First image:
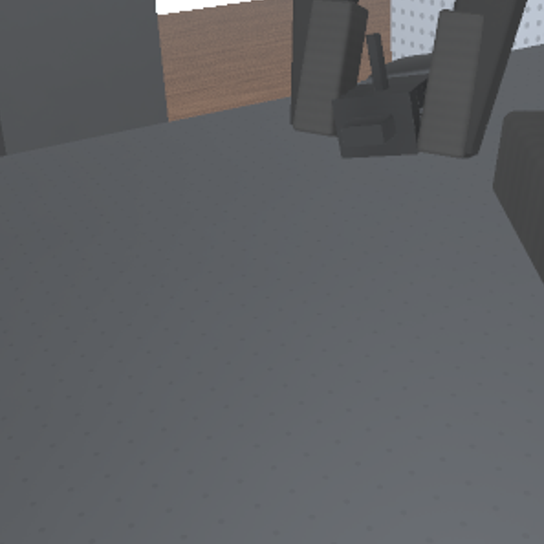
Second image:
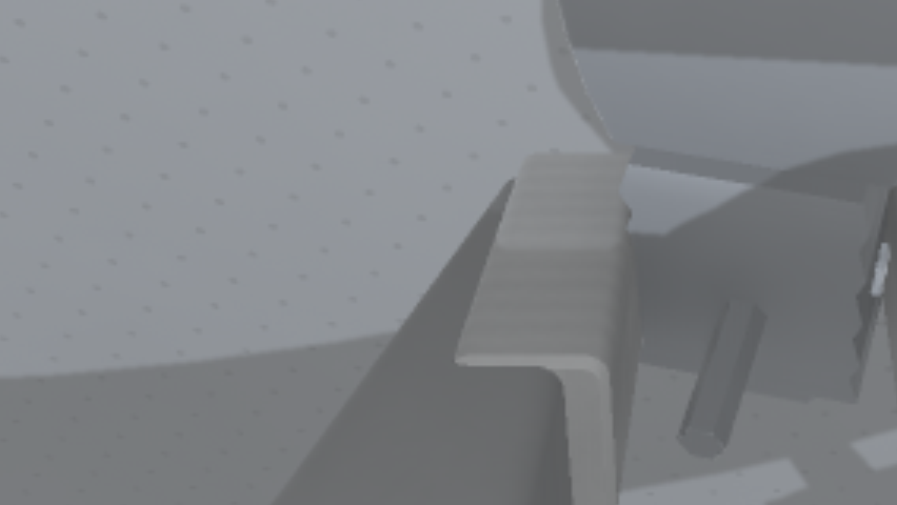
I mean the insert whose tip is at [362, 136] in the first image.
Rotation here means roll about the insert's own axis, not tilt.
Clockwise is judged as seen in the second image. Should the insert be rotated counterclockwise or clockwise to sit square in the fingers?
Counterclockwise
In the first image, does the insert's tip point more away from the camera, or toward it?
Toward
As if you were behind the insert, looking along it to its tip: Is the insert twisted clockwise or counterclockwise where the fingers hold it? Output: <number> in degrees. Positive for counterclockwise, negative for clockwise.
-13
